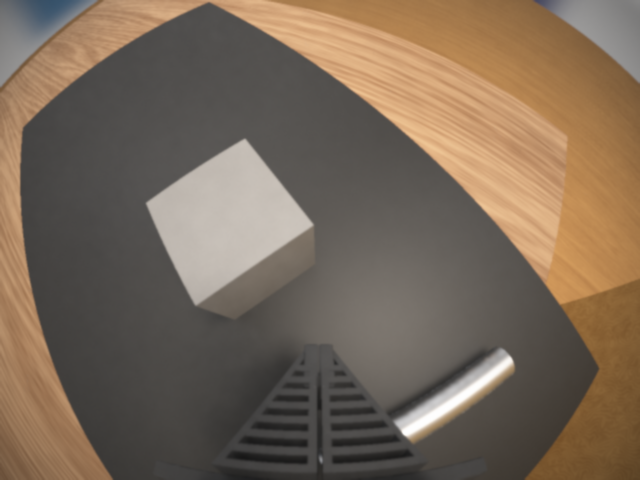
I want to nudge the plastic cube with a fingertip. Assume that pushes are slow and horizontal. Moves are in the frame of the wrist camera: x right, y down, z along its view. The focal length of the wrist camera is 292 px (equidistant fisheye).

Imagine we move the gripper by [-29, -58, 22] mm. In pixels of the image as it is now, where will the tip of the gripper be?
[257, 218]

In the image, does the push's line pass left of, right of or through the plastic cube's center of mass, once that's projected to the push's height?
Right of it

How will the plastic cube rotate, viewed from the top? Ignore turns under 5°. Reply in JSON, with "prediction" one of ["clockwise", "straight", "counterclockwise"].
{"prediction": "counterclockwise"}
